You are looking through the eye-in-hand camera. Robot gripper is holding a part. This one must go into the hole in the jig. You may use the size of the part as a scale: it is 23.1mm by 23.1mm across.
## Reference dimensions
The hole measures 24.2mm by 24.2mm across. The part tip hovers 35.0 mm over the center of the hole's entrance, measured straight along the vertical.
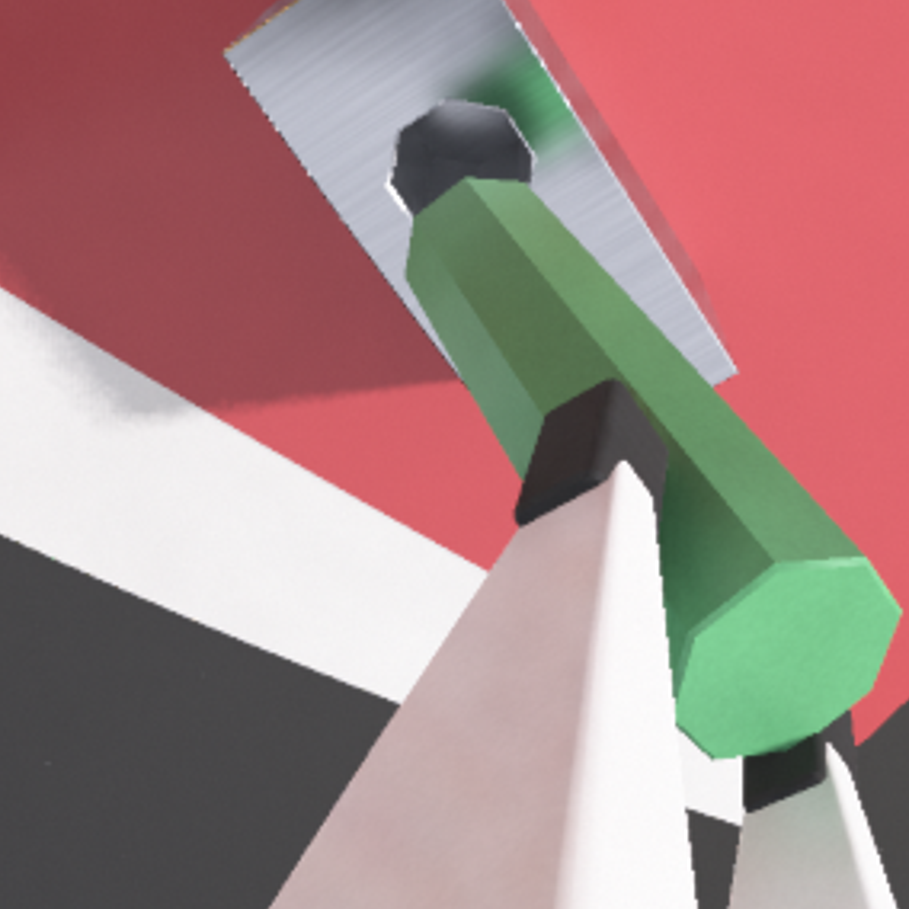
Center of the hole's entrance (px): (460, 171)
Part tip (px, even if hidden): (480, 249)
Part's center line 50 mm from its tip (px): (594, 404)
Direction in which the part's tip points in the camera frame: [-0.45, -0.52, 0.73]
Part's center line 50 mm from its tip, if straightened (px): (475, 397)
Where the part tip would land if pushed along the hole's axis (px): (483, 182)

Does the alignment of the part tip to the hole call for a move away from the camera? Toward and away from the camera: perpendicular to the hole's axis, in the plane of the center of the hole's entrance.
No

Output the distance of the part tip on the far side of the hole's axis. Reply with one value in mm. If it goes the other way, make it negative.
1.9

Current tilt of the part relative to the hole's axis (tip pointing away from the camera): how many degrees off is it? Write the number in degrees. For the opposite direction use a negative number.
-2

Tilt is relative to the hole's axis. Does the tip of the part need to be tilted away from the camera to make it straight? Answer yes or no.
yes

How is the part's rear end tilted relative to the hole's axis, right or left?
Right

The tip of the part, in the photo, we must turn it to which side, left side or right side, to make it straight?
right
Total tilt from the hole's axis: 17 degrees
